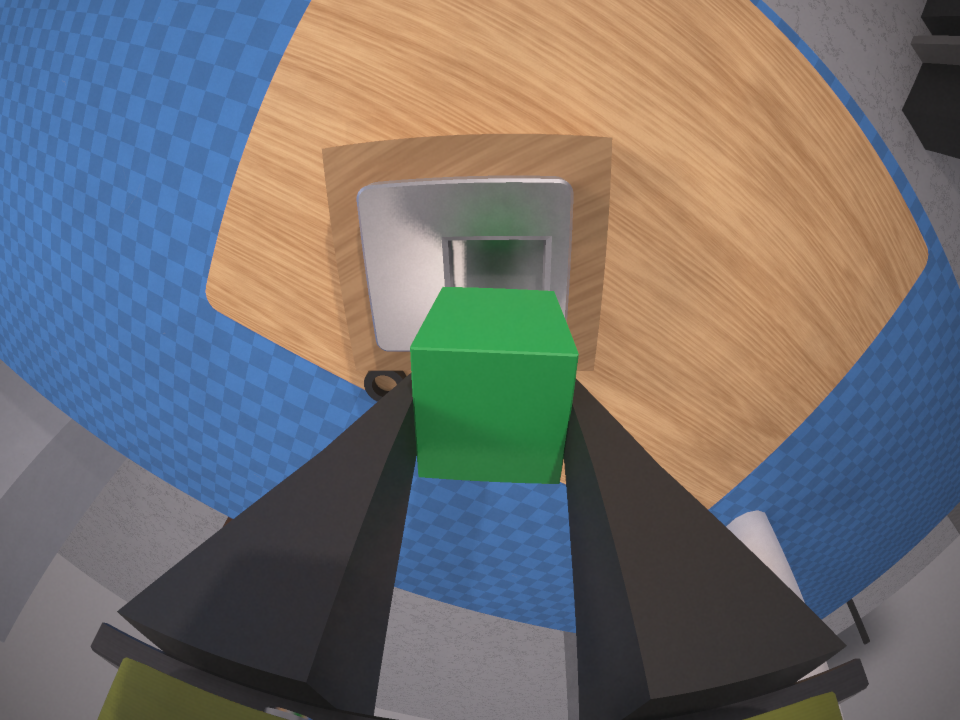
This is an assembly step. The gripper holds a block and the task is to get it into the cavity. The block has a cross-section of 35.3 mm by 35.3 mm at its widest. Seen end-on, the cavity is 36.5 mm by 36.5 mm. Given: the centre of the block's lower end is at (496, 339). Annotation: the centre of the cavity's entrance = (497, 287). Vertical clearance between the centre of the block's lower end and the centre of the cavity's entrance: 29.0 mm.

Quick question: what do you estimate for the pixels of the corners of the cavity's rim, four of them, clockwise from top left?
(447, 242), (546, 241), (543, 329), (452, 329)
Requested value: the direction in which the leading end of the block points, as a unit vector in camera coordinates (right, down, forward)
[0.06, -0.43, 0.90]
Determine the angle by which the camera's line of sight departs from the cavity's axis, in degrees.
21
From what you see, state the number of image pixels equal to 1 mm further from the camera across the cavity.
2.4
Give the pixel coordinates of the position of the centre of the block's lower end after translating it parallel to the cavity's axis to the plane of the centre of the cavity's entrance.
(497, 305)
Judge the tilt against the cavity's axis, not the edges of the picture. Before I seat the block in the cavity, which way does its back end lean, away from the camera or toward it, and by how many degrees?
Toward the camera, by 6 degrees.
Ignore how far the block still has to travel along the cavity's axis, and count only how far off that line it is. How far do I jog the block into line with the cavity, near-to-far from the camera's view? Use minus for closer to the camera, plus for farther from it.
-7.5 mm
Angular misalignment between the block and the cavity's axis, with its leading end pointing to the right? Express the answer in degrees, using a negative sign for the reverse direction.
1
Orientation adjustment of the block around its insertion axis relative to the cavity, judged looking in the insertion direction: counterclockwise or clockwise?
counterclockwise
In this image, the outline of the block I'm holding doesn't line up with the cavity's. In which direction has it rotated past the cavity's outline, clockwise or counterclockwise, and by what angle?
Clockwise, 2°.
